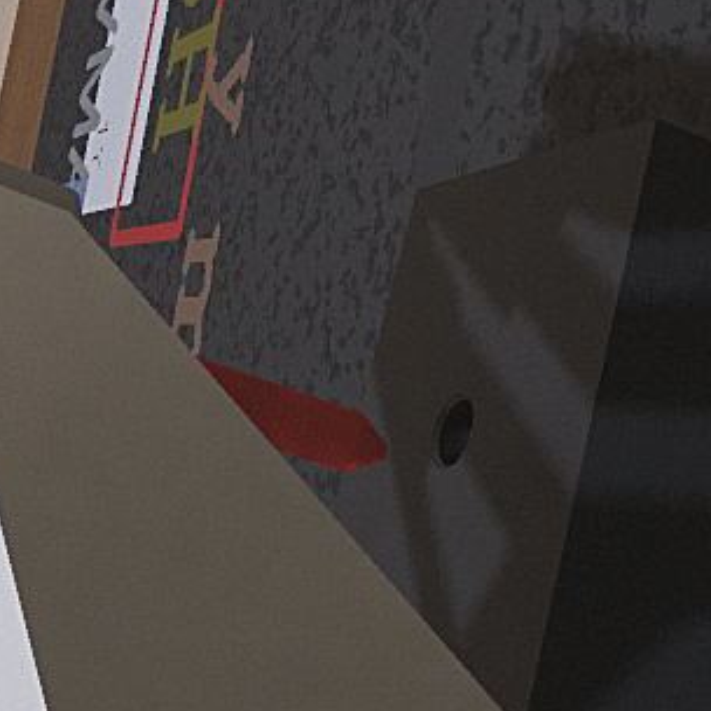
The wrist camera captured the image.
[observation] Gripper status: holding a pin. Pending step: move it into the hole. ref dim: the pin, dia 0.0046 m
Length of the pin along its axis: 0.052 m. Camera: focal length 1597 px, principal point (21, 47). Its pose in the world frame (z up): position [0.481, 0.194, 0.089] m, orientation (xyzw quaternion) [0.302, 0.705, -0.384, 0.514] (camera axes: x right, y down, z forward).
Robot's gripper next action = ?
Swing the pin's back end 2° away from the camera, pivoting on its tip. Move the pin 3.3 mm up in the image and 3.2 mm away from the camera. Then slide it straight in.
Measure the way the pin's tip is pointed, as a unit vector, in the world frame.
[0.10, 0.06, -0.99]
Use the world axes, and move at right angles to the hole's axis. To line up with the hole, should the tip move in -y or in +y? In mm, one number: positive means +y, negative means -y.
-4.5
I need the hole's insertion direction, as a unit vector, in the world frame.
[0.10, 0.10, -0.99]
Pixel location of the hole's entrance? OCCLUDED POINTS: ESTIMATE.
(451, 430)
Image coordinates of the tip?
(384, 452)
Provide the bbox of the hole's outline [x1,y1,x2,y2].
[433, 398, 470, 464]
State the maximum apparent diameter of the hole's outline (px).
69 px
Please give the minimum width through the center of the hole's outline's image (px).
32 px
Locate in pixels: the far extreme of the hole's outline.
(436, 425)
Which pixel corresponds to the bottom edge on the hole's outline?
(441, 463)
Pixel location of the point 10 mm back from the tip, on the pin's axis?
(264, 412)
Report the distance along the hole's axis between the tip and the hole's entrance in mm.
6.2 mm
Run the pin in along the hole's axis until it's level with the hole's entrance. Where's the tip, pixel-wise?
(456, 479)
